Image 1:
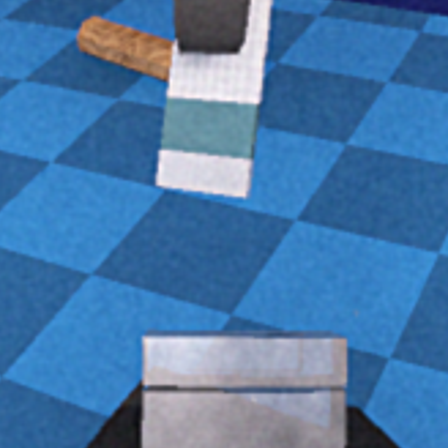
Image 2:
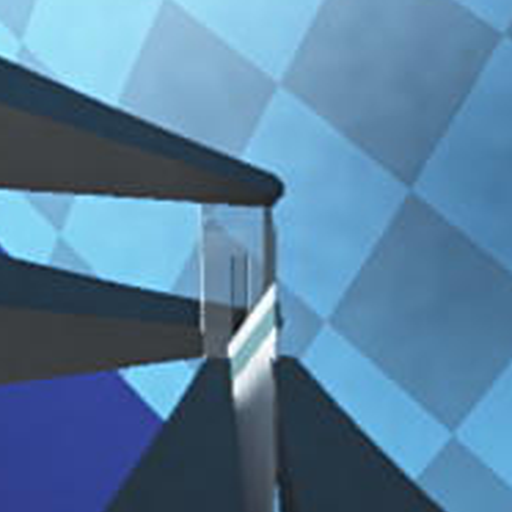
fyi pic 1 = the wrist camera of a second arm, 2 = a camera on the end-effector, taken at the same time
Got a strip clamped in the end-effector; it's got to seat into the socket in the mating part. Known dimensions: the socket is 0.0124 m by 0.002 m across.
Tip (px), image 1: (201, 191)
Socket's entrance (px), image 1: (242, 334)
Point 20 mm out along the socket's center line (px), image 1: (245, 148)
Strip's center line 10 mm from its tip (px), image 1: (212, 100)
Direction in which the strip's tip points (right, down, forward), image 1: [-0.12, 0.99, -0.01]
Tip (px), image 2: (254, 316)
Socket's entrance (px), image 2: (239, 297)
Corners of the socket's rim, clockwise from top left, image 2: (232, 258), (246, 257), (246, 335), (232, 336)
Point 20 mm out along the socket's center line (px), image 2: (248, 366)
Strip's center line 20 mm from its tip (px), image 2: (248, 413)
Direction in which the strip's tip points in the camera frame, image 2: [0.07, -0.36, 0.93]
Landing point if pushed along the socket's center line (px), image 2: (246, 268)
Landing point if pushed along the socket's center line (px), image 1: (199, 333)

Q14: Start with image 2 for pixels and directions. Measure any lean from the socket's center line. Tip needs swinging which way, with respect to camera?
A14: Away from the camera.

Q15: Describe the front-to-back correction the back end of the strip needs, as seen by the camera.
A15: Leaning toward the camera

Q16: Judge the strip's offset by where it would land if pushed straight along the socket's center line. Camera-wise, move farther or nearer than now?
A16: Farther

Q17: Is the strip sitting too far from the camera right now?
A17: No

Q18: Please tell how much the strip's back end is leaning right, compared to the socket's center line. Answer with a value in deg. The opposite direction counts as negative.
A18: -6.4

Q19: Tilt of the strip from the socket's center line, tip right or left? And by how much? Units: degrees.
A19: 6.4° right

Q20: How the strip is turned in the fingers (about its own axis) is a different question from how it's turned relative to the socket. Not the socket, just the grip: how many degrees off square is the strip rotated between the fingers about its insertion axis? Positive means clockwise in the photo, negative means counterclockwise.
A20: 29.7°

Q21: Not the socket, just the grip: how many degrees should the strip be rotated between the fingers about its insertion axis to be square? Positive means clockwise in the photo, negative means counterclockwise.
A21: -29.7°

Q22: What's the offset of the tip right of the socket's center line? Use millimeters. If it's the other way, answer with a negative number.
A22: 2

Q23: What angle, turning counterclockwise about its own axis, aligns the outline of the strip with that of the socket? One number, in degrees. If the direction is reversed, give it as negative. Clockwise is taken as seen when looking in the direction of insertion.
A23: 30.8

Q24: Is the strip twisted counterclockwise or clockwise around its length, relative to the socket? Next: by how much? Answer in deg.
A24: 30.8° clockwise

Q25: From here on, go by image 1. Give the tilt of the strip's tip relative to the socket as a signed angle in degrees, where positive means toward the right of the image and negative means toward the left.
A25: -6.1°

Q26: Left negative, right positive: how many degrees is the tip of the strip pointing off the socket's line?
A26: -6.1°
